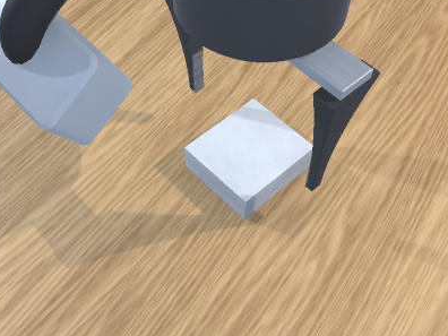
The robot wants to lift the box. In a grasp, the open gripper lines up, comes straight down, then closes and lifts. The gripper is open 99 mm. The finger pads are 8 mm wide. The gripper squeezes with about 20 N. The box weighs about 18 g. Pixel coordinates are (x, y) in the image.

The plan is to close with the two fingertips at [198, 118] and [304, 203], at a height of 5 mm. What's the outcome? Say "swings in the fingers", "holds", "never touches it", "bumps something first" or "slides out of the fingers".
holds
